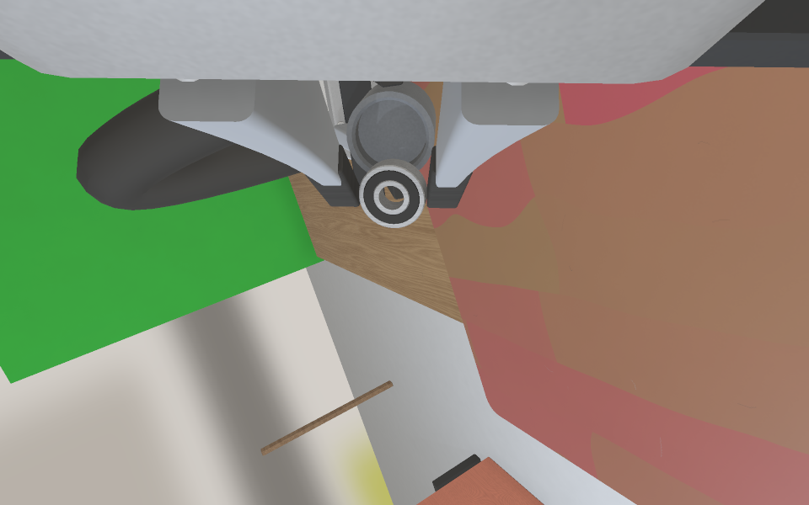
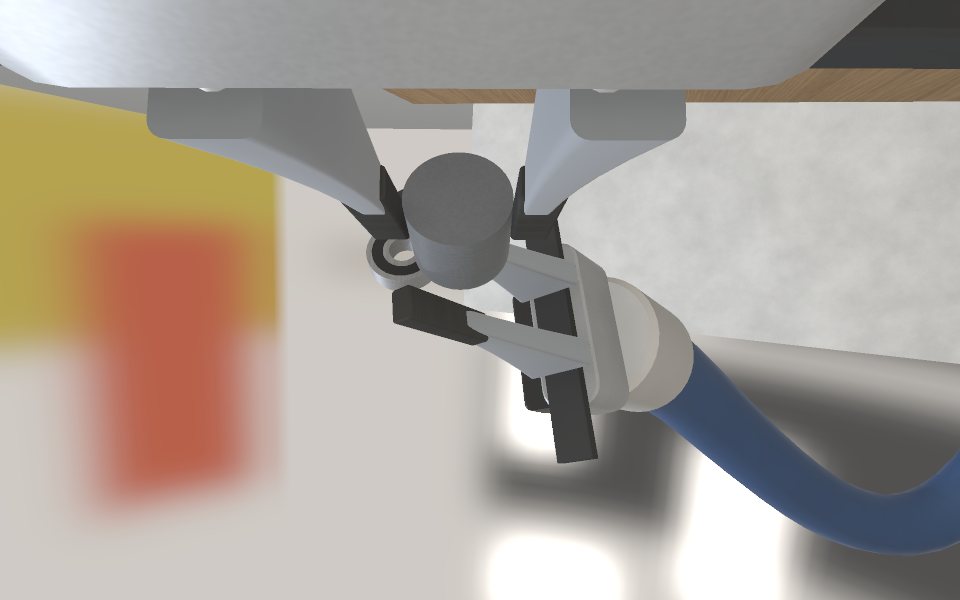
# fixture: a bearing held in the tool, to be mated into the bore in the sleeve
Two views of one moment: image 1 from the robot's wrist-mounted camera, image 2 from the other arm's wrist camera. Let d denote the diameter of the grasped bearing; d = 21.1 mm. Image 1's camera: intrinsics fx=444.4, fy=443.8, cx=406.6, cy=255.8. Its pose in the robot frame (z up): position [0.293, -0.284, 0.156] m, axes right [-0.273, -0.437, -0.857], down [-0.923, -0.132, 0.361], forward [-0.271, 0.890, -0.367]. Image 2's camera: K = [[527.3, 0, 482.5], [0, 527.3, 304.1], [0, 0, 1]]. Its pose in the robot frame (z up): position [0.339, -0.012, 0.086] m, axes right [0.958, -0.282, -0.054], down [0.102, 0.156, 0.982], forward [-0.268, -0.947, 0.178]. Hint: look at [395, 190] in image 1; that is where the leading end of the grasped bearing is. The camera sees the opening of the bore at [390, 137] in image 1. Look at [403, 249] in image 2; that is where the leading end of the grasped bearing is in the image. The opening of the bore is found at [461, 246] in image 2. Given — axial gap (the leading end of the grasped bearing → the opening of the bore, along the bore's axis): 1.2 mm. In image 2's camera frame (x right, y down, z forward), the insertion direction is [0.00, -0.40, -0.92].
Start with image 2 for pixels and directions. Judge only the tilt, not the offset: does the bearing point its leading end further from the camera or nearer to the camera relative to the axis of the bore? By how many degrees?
Further, 6°
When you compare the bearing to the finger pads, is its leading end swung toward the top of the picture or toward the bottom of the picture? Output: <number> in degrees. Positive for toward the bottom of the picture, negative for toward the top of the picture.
-9
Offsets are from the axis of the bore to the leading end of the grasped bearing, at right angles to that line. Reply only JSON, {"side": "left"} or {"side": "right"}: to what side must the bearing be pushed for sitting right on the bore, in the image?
{"side": "right"}
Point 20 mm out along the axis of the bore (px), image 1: [382, 157]
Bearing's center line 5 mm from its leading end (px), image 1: [392, 196]
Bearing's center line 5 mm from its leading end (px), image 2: [405, 259]
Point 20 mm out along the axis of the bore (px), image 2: [463, 278]
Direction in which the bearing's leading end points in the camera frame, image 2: [-0.01, -0.49, -0.87]
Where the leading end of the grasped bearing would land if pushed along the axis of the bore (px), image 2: [402, 247]
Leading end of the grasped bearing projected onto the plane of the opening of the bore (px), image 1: [395, 189]
